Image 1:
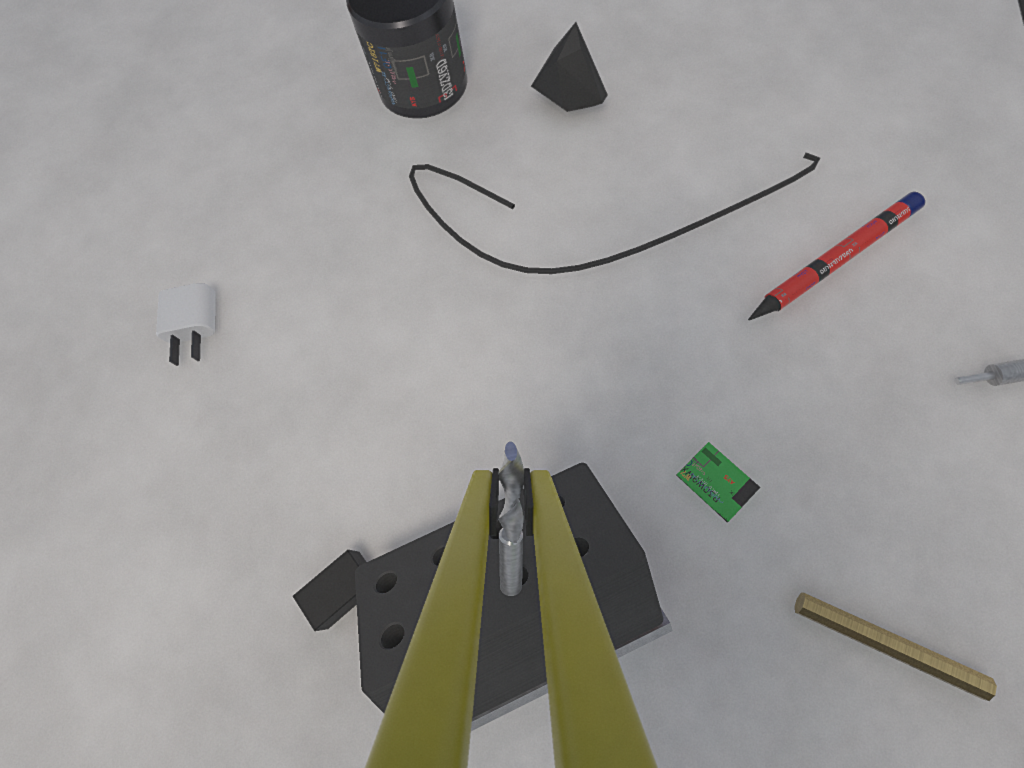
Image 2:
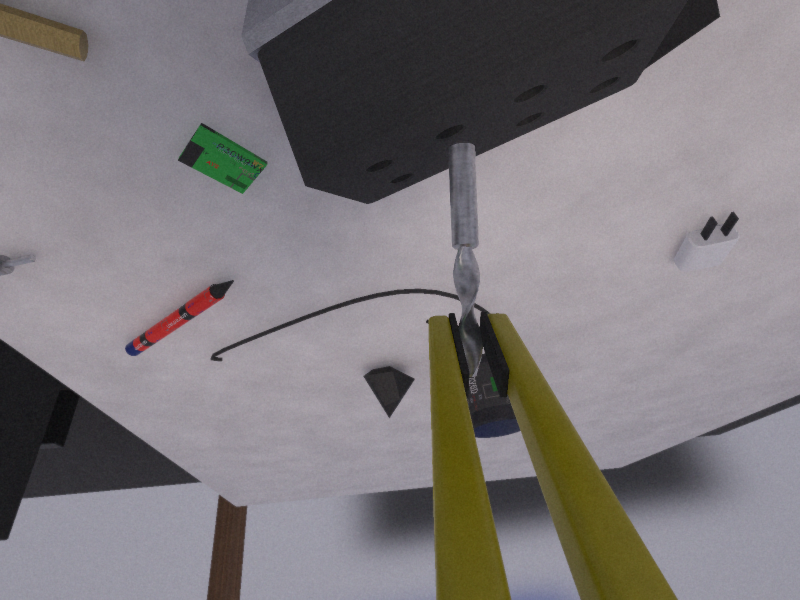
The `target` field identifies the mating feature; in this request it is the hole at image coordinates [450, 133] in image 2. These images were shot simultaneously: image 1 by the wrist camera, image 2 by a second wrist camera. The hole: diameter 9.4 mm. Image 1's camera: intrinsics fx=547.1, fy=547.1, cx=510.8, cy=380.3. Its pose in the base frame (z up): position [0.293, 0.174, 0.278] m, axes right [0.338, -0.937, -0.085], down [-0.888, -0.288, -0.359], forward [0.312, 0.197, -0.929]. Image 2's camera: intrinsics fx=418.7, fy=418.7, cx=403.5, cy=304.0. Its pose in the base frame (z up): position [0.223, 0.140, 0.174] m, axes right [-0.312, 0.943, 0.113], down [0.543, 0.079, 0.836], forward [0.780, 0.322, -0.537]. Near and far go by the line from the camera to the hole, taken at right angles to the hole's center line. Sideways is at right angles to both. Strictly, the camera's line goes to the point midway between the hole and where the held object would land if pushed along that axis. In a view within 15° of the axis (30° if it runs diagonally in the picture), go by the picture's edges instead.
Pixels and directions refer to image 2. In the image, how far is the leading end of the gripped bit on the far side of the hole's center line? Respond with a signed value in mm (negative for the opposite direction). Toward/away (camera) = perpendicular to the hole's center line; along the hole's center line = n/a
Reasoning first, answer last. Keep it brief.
Image 2: leading end at [461, 145], hole at [450, 133]
Image 1: leading end at [511, 587], hole at [516, 575]
Let g be the gap along the axis, d the offset away from image 2's camera, and s the offset to the right in image 2
s ≈ 1.9 mm
In image 2 it looks 4.3 mm out along the axis: 0.95 g + 0.3 d = 4.3
In image 1 it looks -2.5 mm out along the axis: 0.63 g + 0.77 d + 0.13 s = -2.5
Solving: g = 7.6 mm, d = -9.8 mm
Answer: -9.8
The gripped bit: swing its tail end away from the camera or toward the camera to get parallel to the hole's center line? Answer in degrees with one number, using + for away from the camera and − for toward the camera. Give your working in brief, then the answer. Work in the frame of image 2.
If it were straight, the gripped bit would be seen about 74° from end-on
It's seen about 69° from end-on
Its tail end leans 74 - 69 = 5° toward the camera, so its leading end points away from the camera
Answer: 5
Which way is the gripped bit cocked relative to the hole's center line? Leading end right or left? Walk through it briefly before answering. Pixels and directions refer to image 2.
Leading end at [461, 145]
50 mm back along its center line: [468, 315]
If it were straight, that would be at [518, 305]
The difference has a component of 50.0 px left
At about 3.46 px/mm, that's 50.0 / 3.46 = 14.5 mm
Its tail end leans asin(14.5 / 50) = 17° that way, so its leading end points right
Answer: Right
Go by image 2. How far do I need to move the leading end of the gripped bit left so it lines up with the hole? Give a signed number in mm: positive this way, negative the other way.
1.9
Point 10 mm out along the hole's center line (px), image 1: [508, 559]
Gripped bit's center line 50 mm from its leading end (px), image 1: [510, 492]
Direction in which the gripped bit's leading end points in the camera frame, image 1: [0.00, 0.80, 0.60]
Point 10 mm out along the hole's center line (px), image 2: [461, 163]
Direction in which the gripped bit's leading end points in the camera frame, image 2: [-0.04, -1.00, 0.01]
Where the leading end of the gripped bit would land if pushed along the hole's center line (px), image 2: [452, 121]
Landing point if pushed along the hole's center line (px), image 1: [517, 599]
